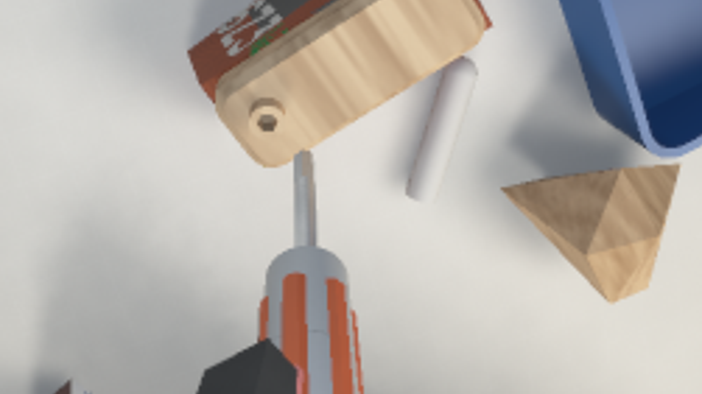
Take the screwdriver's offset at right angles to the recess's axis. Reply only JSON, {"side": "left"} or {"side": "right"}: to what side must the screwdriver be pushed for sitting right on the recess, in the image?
{"side": "left"}
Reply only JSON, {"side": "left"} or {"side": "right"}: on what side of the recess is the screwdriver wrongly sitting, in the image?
{"side": "right"}
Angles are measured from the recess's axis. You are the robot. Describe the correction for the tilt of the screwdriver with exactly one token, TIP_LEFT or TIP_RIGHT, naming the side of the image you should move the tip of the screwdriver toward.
TIP_LEFT
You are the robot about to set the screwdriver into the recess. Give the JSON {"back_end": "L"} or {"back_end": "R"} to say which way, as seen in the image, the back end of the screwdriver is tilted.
{"back_end": "L"}
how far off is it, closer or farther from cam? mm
closer, 3.4 mm
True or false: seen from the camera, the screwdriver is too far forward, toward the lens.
True
